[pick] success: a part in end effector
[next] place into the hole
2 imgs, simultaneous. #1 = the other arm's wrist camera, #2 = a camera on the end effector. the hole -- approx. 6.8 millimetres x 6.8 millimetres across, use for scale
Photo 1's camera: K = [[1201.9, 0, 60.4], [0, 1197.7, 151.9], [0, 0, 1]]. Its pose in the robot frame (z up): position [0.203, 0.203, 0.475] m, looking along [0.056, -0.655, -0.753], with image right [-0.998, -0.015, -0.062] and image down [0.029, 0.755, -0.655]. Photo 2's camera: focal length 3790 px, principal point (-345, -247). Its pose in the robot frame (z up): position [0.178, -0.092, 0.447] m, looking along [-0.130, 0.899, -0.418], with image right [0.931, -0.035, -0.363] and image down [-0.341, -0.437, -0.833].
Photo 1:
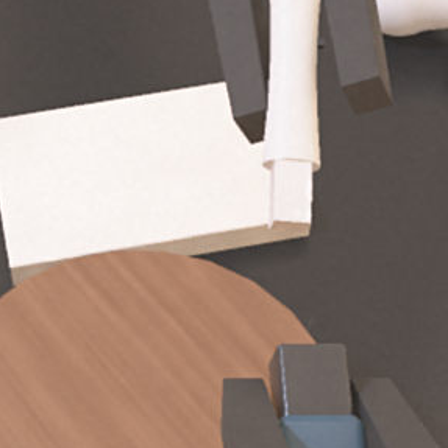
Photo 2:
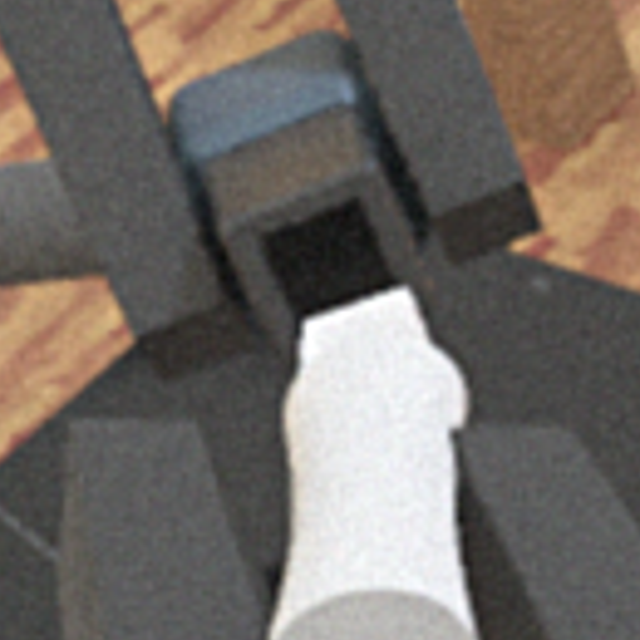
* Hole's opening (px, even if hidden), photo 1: (305, 353)
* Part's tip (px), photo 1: (289, 226)
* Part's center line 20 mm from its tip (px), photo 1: (292, 113)
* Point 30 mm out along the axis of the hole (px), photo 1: (289, 183)
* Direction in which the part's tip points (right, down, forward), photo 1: [-0.09, 0.94, -0.33]
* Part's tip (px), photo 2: (376, 353)
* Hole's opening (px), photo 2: (328, 267)
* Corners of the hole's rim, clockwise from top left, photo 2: (255, 240), (359, 198), (401, 294), (298, 335)
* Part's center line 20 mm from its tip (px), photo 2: (374, 466)
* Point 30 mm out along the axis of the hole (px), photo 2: (396, 469)
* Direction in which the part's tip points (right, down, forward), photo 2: [0.19, -0.13, 0.97]
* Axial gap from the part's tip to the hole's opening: 20.9 mm
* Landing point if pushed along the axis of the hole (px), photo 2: (330, 222)
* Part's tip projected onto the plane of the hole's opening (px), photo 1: (300, 347)

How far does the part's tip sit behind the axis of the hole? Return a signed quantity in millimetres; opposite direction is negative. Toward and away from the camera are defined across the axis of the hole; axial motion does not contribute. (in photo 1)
-2.9

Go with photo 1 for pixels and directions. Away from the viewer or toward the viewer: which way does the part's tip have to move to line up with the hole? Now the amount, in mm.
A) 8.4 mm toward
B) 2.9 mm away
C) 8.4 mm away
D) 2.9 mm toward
B

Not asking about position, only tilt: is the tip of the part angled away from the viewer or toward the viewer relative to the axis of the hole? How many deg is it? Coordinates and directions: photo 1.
7° away

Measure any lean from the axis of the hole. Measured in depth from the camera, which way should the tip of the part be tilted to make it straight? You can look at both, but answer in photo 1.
Toward the camera

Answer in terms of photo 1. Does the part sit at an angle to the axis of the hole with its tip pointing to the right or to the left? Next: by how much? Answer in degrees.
7° left

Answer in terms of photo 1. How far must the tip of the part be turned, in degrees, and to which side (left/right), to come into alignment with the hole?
7 degrees, right

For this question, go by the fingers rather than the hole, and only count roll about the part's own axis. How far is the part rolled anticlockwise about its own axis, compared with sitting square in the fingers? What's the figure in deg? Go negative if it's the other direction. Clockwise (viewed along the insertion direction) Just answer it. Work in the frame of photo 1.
+24

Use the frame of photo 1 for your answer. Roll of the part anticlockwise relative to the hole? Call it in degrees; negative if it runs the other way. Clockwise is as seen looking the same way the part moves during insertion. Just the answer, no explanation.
-1

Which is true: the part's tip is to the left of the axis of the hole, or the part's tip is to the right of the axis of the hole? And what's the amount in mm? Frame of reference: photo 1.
0.7 mm left

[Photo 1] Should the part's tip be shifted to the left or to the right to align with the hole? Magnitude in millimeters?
0.7 mm right
